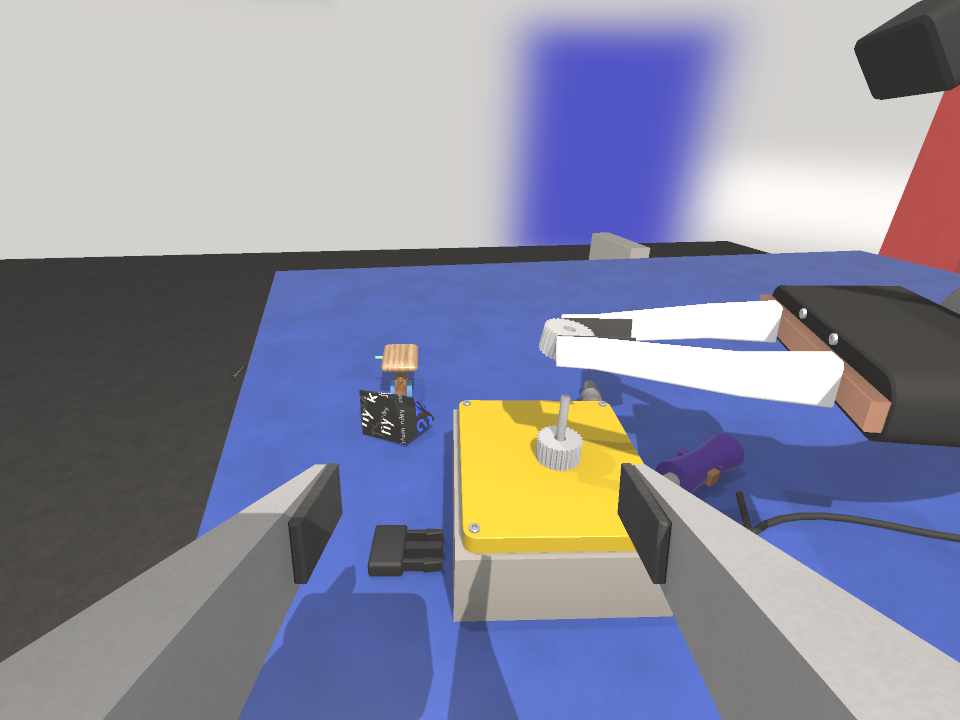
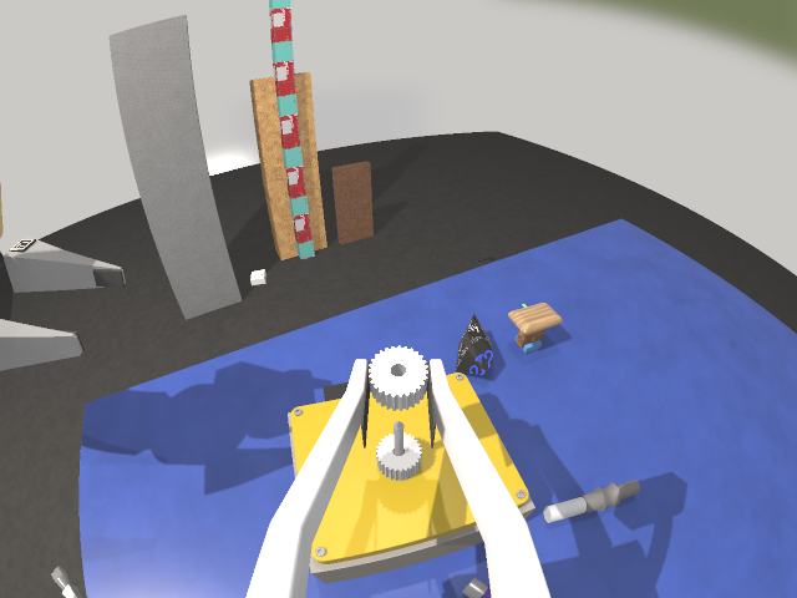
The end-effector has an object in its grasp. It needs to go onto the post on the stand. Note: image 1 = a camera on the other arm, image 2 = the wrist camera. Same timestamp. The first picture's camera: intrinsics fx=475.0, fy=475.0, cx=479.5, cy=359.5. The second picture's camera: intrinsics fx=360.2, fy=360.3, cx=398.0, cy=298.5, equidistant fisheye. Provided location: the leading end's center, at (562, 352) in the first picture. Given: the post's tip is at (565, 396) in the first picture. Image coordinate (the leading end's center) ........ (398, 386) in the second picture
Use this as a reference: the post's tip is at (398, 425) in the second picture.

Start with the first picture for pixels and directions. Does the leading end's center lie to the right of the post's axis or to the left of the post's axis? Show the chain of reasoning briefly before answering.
Leading end at (562, 352), post at (565, 396)
Gap along the axis ≈ 26.1 mm
Pushed straight on, it lands at (557, 395)
Its miss has a component of 8.8 px left
Scale that way ≈ 1.84 px/mm
Offset = 8.8 / 1.84 = 4.8 mm
=> Left
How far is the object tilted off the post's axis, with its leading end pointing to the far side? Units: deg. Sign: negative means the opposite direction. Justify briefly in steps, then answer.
Leading end at (562, 352)
10 mm back along its center line: (567, 335)
If it were straight, that would be at (564, 334)
The difference has a component of 0.1 px to the near side
At about 0.72 px/mm, that's 0.1 / 0.72 = 0.1 mm
Its upper end leans asin(0.1 / 10) = 1° that way, so its leading end points to the far side
=> 1
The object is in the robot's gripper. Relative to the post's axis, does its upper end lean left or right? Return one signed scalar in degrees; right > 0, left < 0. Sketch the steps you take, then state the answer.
Leading end at (562, 352)
10 mm back along its center line: (567, 335)
If it were straight, that would be at (564, 334)
The difference has a component of 3.0 px right
At about 1.96 px/mm, that's 3.0 / 1.96 = 1.5 mm
Its upper end leans asin(1.5 / 10) = 9° that way, so its leading end points left
=> 9
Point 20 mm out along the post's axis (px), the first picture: (570, 363)
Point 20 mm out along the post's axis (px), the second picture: (398, 402)
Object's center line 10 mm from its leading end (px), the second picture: (398, 374)
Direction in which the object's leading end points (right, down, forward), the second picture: [0.01, 0.69, 0.72]
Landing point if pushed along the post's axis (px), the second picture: (398, 417)
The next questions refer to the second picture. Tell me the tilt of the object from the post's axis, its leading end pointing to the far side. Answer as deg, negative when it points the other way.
9
